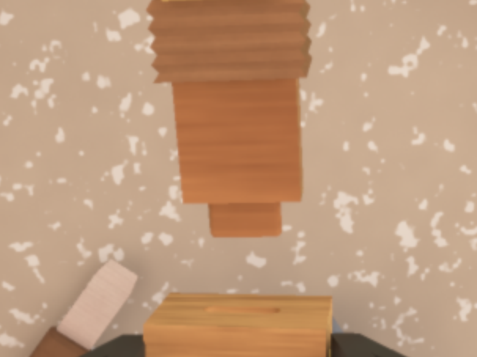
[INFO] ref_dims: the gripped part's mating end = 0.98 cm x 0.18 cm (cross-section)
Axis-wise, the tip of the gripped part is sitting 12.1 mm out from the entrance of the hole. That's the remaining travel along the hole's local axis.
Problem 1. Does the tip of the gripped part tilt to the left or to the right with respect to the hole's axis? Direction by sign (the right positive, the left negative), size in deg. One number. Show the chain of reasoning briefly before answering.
Tip at (246, 234)
20 mm back along its center line: (236, 87)
If it were straight, that would be at (243, 83)
The difference has a component of 7.0 px to the left
At about 7.81 px/mm, that's 7.0 / 7.81 = 0.9 mm
Its back end leans asin(0.9 / 20) = 3° that way, so its tip points to the right
=> 3

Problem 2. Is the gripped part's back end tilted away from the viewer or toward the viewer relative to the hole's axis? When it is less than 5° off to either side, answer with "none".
Toward

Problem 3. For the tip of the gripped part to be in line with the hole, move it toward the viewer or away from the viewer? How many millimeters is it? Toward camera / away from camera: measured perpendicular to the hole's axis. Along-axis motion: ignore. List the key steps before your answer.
Tip at (246, 234), hole at (242, 309)
Gap along the axis ≈ 12.1 mm
Pushed straight in, it lands at (247, 321)
Its miss has a component of 11.4 px toward the viewer
Scale that way ≈ 2.0 px/mm
Offset = 11.4 / 2.0 = 5.7 mm
=> 5.7 mm away

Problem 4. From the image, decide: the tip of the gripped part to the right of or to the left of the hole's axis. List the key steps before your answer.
Tip at (246, 234), hole at (242, 309)
Gap along the axis ≈ 12.1 mm
Pushed straight in, it lands at (247, 321)
Its miss has a component of 5.2 px to the right
Scale that way ≈ 7.12 px/mm
Offset = 5.2 / 7.12 = 0.7 mm
=> Right

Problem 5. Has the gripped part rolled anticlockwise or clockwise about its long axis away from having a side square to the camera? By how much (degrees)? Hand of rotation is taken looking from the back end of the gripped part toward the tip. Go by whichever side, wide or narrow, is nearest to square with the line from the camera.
8° clockwise
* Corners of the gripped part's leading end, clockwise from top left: (213, 232), (280, 232), (279, 236), (211, 237)
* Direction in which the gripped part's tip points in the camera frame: [0.06, 0.92, 0.39]
